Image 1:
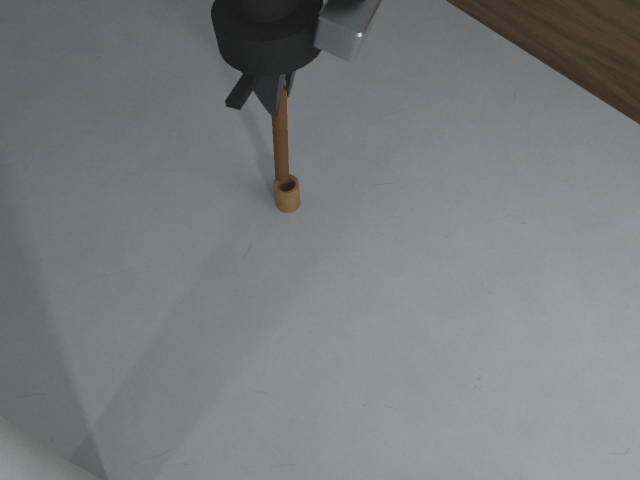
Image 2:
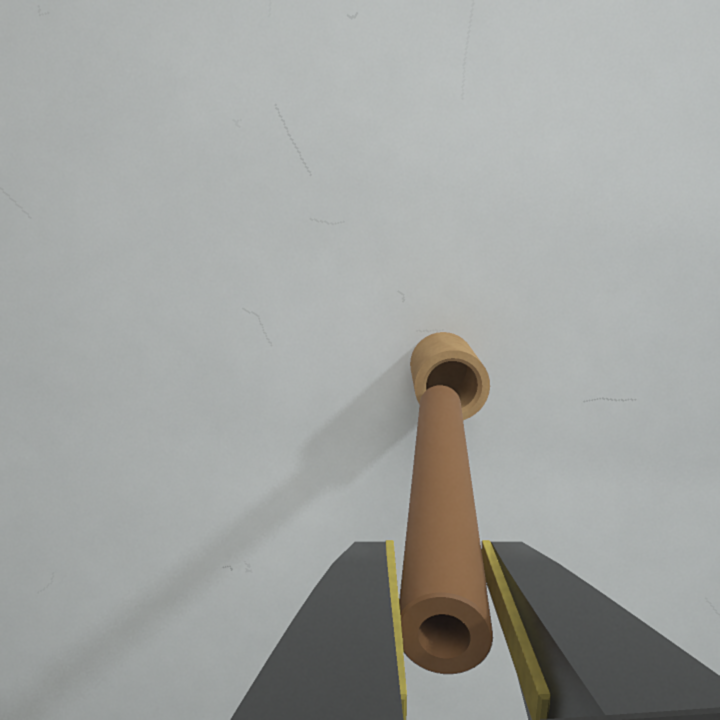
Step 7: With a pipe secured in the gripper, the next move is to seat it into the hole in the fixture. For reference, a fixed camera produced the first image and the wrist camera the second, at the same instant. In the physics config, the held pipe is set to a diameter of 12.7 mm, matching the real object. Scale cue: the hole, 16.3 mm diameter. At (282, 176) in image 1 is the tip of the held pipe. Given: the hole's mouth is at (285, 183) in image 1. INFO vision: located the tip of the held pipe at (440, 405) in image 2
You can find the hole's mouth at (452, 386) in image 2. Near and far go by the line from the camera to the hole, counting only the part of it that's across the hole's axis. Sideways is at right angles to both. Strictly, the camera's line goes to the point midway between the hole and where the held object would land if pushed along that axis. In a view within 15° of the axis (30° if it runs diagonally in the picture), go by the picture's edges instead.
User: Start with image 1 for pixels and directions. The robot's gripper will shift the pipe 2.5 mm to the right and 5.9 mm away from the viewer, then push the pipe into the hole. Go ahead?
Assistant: No. That move goes the wrong way. Swing the pipe's tail end 3° to the left and 5° toward the viewer, pivoting on its tip. Shift the pipe 2.5 mm to the right and 5.9 mm toward the viewer. Then push it straight in.
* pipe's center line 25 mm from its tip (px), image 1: (281, 156)
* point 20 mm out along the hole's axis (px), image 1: (284, 169)
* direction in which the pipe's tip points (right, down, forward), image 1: [-0.02, 0.64, 0.77]
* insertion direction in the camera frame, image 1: [0.03, 0.57, 0.82]
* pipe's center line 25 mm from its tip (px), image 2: (440, 435)
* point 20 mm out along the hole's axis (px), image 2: (461, 408)
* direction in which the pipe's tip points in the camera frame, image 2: [0.13, -0.23, 0.96]
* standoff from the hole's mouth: 3.0 mm
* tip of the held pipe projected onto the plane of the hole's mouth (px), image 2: (439, 402)
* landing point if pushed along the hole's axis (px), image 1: (282, 179)
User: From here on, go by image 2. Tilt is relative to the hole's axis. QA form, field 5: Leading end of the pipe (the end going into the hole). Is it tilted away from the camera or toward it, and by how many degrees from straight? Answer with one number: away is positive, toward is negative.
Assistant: 3°
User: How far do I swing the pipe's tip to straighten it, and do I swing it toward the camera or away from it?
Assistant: 3°, toward the camera
